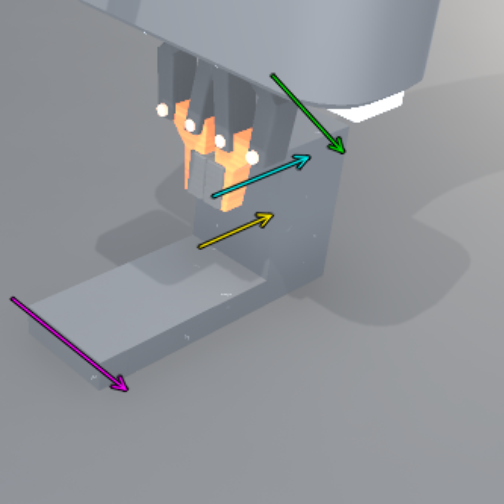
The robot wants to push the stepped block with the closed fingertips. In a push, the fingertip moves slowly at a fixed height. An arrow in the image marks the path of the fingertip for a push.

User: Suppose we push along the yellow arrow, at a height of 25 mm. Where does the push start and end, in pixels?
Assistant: From (199, 247) to (270, 215)

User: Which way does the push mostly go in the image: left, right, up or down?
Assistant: right

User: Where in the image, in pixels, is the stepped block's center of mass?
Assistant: (233, 227)

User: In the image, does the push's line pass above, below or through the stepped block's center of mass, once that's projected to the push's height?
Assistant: Through it

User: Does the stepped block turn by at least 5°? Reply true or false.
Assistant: false
